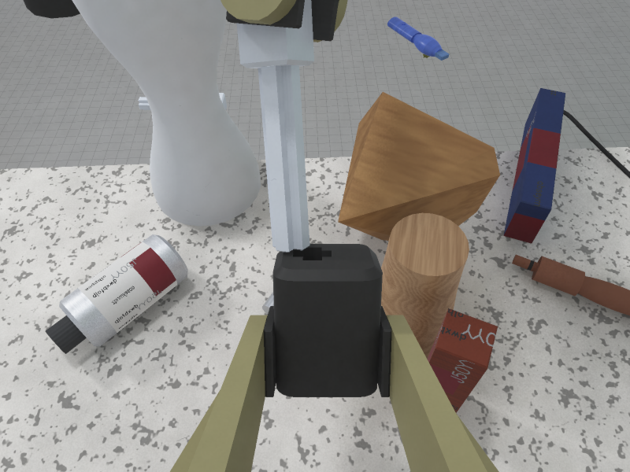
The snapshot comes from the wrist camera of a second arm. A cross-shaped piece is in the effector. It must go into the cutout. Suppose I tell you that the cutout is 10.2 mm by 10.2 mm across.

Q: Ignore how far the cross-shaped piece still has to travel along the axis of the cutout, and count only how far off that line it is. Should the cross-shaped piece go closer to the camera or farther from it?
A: Closer
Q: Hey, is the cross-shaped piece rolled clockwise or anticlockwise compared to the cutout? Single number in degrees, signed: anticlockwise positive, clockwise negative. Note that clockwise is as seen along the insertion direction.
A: -27
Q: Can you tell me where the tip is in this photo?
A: (291, 247)
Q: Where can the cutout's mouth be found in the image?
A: (312, 253)
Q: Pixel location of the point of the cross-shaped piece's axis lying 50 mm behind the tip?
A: (277, 49)
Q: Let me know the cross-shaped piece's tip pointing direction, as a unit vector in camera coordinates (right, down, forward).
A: [0.05, 0.96, 0.29]
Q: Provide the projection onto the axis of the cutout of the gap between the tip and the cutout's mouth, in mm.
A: 0.9 mm
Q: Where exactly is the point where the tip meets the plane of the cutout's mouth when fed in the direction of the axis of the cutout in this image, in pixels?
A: (291, 250)
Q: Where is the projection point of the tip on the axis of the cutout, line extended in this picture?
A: (312, 250)
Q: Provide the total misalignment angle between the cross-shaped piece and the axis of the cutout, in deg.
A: 3 degrees
